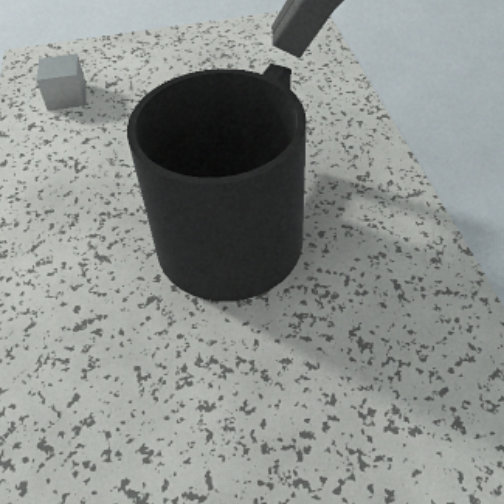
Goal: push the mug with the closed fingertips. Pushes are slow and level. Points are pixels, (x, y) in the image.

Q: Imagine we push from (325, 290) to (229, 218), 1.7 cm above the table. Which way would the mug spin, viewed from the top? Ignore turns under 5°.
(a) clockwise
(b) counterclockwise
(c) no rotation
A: a
